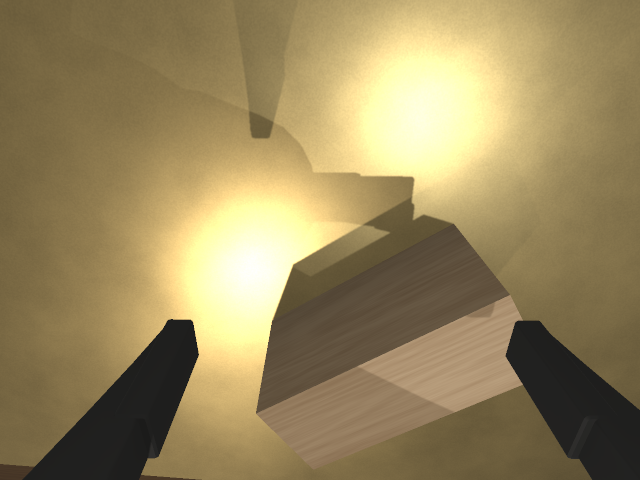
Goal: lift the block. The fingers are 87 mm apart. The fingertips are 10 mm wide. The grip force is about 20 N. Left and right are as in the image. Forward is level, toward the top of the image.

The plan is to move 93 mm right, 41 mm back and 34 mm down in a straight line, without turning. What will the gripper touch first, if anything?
The block
